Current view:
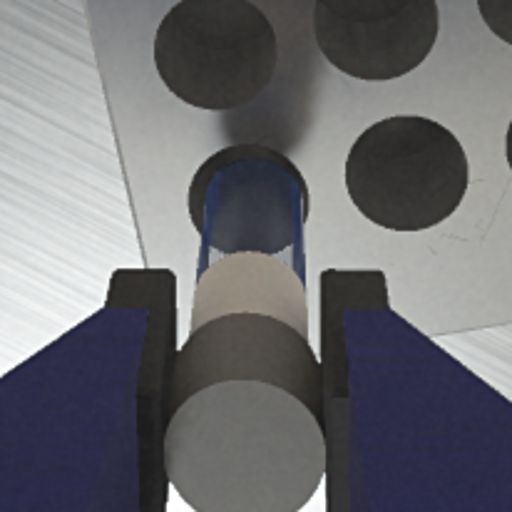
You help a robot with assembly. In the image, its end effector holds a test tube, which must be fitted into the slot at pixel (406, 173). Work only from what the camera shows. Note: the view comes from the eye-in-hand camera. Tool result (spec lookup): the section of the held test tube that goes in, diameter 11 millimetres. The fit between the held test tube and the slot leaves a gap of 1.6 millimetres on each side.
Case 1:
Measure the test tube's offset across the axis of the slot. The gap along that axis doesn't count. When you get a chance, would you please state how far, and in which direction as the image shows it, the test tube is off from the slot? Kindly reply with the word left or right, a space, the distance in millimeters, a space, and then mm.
left 17.6 mm

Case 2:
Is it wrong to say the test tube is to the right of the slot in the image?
Yes
